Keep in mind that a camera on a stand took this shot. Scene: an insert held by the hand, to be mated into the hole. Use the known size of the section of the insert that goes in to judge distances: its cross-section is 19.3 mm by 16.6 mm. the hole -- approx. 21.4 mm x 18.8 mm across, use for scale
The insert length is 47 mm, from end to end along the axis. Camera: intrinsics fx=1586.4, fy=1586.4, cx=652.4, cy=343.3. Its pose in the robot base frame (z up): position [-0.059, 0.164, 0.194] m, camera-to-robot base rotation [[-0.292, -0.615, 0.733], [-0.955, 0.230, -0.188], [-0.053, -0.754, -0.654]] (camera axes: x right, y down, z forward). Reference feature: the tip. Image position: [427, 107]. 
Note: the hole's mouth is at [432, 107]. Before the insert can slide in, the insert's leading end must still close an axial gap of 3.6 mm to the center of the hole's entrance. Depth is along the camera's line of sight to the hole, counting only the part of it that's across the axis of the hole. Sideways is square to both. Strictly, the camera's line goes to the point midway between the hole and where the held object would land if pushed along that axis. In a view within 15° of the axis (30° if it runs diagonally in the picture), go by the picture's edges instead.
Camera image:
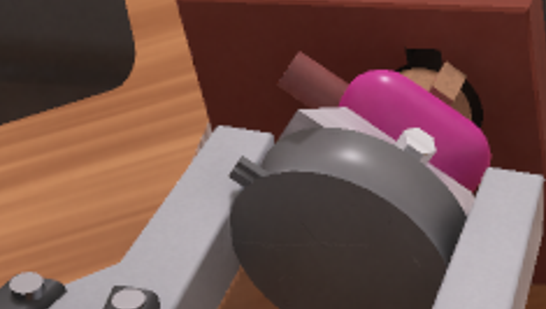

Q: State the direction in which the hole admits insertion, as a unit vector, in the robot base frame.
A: [0.89, -0.45, 0.00]
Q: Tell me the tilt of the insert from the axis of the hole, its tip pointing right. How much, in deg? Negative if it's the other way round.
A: 1
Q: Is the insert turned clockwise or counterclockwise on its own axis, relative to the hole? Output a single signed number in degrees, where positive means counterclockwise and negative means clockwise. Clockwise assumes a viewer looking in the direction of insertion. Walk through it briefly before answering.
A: Across its tip, its midline runs from [390, 82] to [463, 132]
Matched to the hole, that would run from [385, 105] to [469, 109]
So it's rolled about 38° clockwise
Answer: -38
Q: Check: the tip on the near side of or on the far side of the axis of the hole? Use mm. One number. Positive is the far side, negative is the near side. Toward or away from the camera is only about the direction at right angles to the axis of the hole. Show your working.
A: Tip at [427, 107], hole at [432, 107]
Gap along the axis ≈ 3.6 mm
Pushed straight in, it lands at [432, 97]
Its miss has a component of 9.2 px to the near side
Scale that way ≈ 4.45 px/mm
Offset = 9.2 / 4.45 = 2.1 mm
Answer: -2.1
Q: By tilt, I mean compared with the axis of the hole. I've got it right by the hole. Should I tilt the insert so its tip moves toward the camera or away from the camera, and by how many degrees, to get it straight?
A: Tip toward the camera, 2°
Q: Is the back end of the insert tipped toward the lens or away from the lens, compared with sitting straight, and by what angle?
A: Toward the lens, 2°
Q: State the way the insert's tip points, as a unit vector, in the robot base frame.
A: [0.89, -0.45, -0.03]
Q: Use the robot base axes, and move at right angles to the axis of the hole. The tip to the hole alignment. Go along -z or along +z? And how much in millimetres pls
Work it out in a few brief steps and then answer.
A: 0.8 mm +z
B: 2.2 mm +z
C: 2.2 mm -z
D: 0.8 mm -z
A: Move right ≈ 0.8 mm, along [-0.39, -0.78, -0.50]
Move to the far side ≈ 2.1 mm, along [0.22, 0.45, -0.87]
z: 0.8 × -0.5 + 2.1 × -0.87 = -2.2 mm
Answer: C
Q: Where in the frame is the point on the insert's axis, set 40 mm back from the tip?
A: [356, 236]
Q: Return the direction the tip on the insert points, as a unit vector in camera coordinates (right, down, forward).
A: [0.17, -0.63, 0.76]
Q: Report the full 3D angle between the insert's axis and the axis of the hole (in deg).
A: 2°
